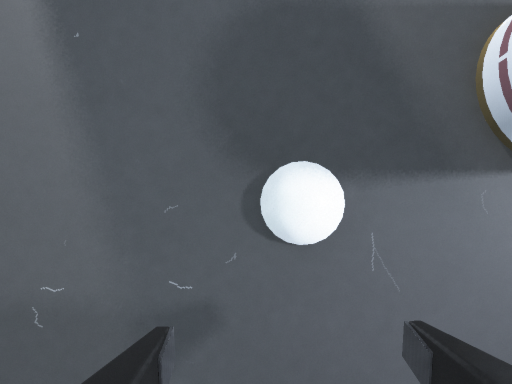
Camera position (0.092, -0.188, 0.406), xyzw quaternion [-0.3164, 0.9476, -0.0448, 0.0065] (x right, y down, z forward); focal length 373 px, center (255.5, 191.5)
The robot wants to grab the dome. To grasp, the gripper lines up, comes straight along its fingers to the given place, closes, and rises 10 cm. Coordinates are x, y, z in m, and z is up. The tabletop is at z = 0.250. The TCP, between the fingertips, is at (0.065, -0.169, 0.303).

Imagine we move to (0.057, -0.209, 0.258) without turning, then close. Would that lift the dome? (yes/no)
no

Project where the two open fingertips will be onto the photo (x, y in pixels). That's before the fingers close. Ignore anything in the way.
(273, 236) and (427, 233)
